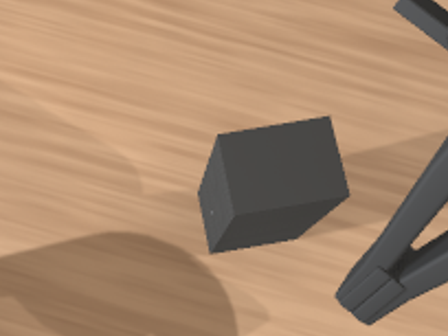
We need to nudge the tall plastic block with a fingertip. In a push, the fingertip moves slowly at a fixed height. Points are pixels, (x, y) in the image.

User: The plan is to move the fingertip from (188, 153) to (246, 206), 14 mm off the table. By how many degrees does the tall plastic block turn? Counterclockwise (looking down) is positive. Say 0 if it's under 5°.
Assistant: 24
